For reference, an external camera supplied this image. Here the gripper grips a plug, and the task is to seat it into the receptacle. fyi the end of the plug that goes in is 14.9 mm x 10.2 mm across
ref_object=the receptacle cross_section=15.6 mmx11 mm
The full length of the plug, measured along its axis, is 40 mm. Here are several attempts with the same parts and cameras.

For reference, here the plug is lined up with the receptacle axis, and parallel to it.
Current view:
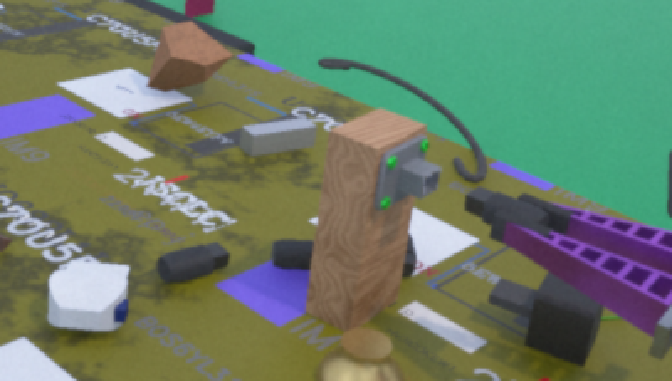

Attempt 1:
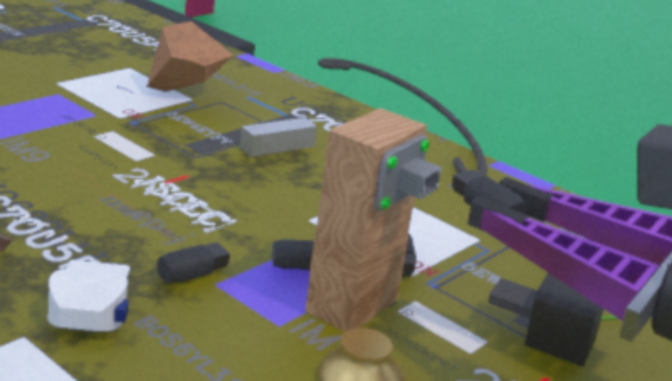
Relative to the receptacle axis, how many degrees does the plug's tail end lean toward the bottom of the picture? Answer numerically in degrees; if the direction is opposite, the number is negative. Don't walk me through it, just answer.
9
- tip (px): (461, 180)
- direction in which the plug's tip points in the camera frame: [-0.58, -0.35, 0.74]
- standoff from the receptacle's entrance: 10.1 mm

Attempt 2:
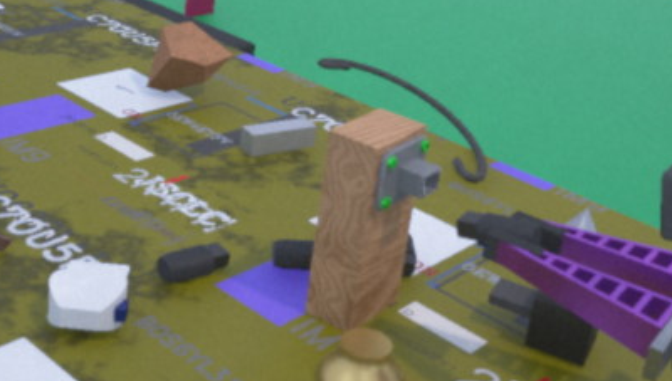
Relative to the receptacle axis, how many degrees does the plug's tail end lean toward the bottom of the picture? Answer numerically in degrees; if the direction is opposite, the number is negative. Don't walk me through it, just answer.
-11
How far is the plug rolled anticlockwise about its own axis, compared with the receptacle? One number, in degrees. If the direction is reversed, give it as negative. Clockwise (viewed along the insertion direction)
0
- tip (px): (461, 224)
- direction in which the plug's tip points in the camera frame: [-0.86, -0.11, 0.51]
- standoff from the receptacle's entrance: 24.4 mm

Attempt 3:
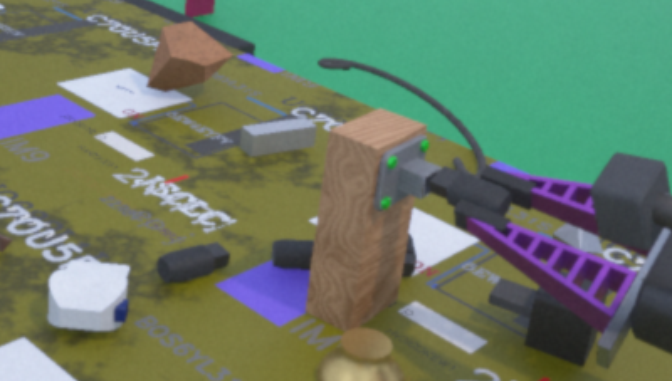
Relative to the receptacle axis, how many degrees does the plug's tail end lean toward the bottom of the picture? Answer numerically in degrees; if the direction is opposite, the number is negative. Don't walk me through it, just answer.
0
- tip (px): (436, 180)
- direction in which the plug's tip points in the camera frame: [-0.81, -0.29, 0.51]
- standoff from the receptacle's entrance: 1.2 mm

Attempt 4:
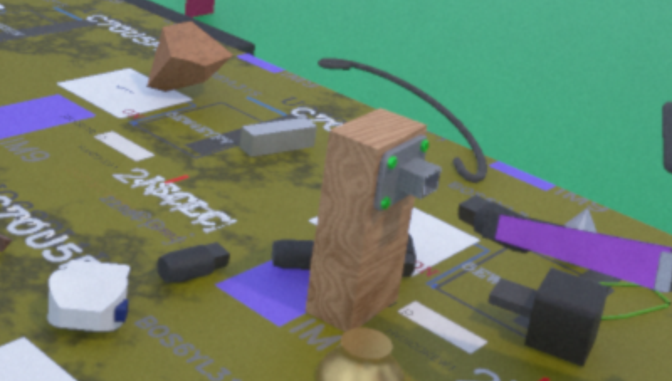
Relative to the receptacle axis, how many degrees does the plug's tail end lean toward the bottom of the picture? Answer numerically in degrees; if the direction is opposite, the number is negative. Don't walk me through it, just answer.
4
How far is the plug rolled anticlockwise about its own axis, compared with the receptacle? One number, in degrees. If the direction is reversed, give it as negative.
4
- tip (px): (465, 207)
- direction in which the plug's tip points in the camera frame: [-0.72, -0.31, 0.62]
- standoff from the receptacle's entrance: 24.1 mm

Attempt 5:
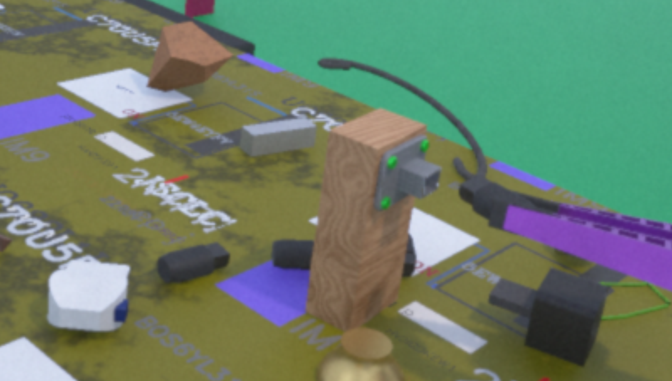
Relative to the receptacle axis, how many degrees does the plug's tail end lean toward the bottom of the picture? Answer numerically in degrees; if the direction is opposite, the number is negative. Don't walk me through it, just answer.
7
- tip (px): (468, 187)
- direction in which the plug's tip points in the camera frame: [-0.62, -0.33, 0.71]
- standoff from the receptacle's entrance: 21.7 mm

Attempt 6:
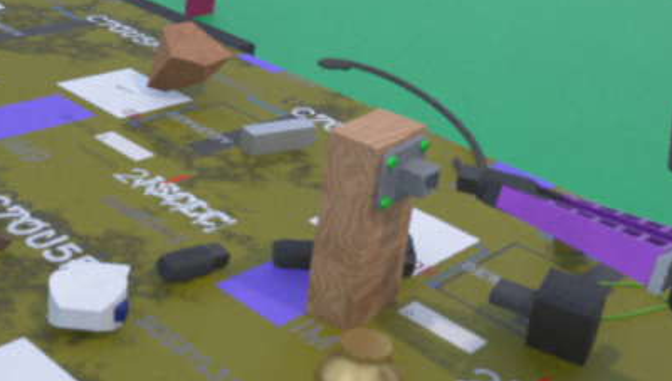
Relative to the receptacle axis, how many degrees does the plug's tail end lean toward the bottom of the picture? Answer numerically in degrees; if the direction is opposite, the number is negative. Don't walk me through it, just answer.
-8
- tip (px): (459, 178)
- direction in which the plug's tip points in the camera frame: [-0.92, -0.20, 0.34]
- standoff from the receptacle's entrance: 12.1 mm

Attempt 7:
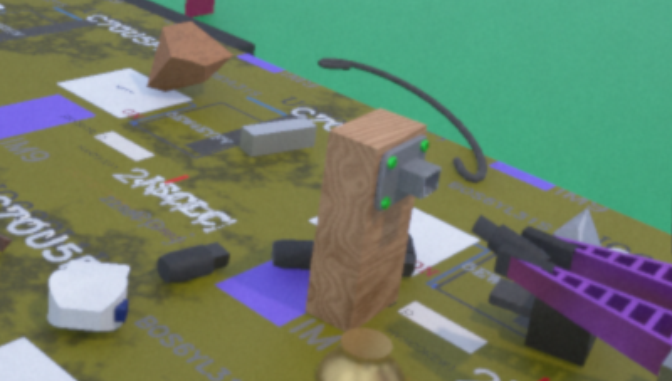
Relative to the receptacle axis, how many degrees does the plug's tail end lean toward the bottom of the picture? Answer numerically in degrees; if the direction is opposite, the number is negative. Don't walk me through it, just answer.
12
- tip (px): (478, 224)
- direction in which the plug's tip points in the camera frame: [-0.75, -0.49, 0.44]
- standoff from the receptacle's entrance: 30.6 mm
